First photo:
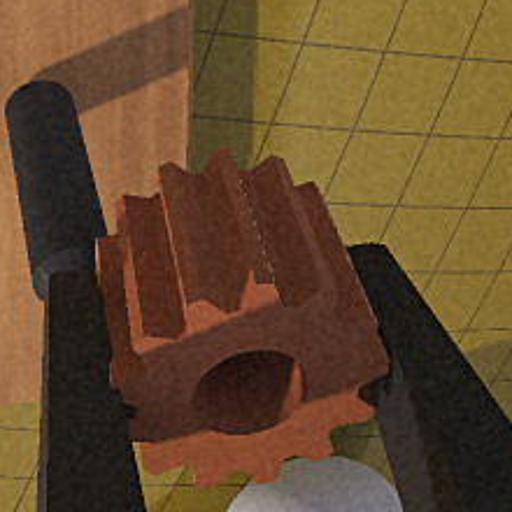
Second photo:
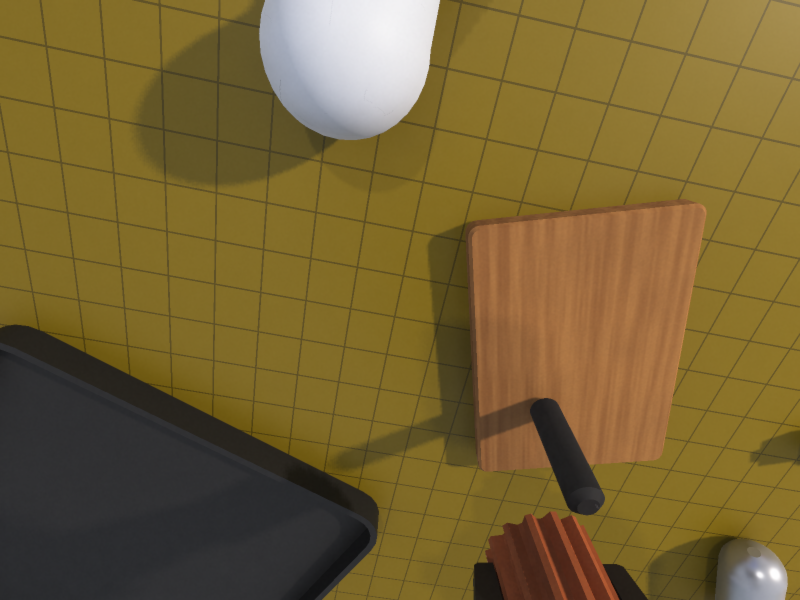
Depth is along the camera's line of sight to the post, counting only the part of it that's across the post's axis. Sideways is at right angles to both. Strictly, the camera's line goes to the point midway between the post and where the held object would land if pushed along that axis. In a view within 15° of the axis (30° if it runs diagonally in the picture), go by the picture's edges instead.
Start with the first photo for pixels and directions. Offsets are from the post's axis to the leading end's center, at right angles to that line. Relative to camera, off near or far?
Near
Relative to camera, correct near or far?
Far
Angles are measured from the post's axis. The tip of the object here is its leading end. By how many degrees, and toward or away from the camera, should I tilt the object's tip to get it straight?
7 degrees, toward the camera.
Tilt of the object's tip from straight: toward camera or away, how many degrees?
Away, 7°
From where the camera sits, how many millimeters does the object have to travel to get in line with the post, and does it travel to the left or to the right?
14.4 mm, to the left
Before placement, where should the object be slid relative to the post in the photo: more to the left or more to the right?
It should be slid more to the left.
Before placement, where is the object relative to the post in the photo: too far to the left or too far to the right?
It's too far to the right.
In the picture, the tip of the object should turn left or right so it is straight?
left
